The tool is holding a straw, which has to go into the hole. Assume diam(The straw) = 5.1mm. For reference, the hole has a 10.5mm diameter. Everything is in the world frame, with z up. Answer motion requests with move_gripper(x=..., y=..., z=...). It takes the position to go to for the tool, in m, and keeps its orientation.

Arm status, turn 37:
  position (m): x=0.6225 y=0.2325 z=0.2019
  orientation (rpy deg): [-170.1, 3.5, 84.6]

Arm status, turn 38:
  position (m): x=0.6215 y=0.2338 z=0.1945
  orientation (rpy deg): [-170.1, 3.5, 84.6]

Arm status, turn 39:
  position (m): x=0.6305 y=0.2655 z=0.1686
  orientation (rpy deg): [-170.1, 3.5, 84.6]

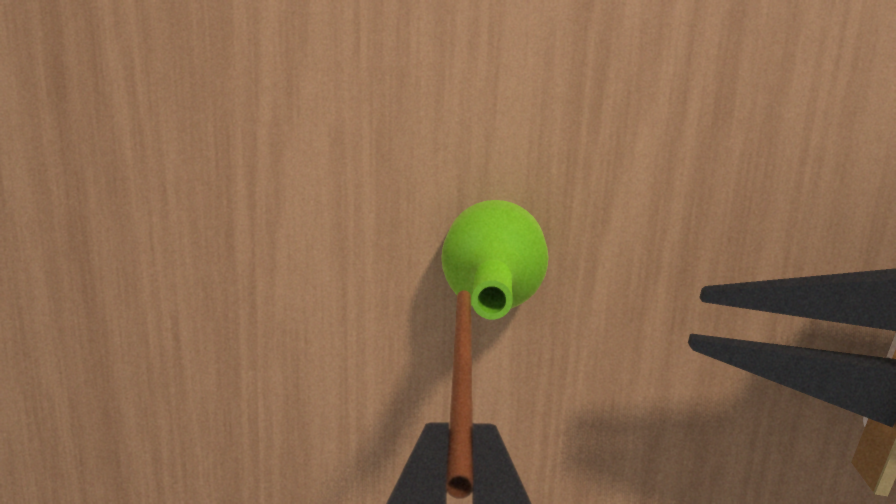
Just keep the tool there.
move_gripper(x=0.6305, y=0.2655, z=0.1686)
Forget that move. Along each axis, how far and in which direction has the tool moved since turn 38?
x=0.0090 y=0.0317 z=-0.0259
